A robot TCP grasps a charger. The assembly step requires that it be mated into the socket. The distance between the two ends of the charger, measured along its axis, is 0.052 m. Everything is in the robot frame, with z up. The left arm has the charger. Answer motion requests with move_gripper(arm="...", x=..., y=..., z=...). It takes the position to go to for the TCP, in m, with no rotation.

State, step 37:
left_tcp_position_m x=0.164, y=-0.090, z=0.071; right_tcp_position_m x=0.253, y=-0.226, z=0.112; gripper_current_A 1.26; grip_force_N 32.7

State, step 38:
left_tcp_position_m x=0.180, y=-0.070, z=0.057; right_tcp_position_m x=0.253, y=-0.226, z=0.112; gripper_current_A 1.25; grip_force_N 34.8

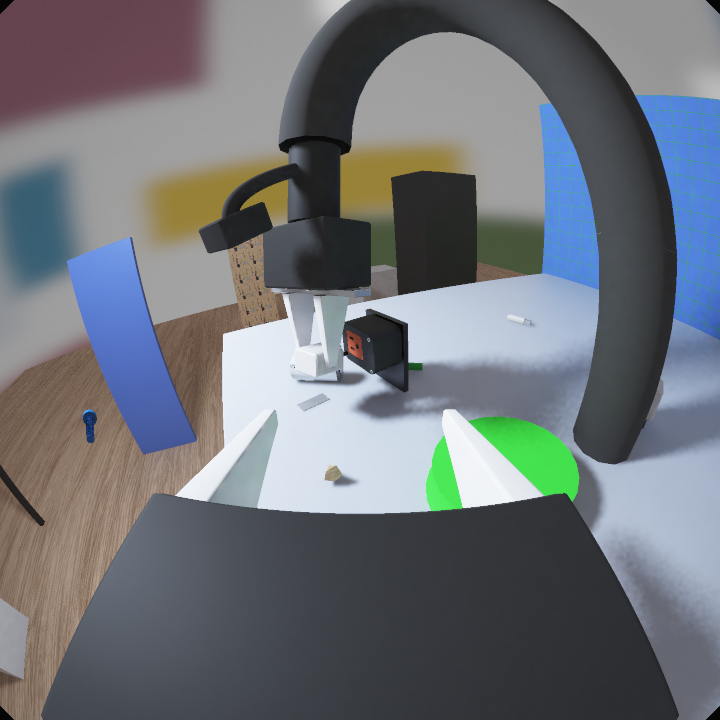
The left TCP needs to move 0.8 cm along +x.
move_gripper(arm="left", x=0.188, y=-0.070, z=0.057)

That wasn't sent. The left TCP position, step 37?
x=0.164, y=-0.090, z=0.071

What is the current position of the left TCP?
x=0.180, y=-0.070, z=0.057
